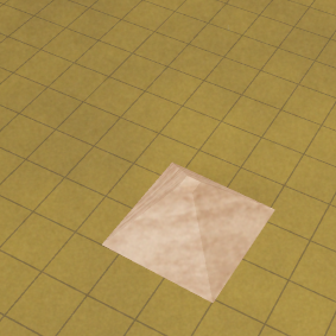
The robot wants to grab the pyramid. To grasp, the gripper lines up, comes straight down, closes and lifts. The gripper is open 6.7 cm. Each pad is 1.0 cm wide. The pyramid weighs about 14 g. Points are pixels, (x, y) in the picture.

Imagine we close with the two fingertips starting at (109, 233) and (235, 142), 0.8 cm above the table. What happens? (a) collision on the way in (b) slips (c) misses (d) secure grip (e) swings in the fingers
b
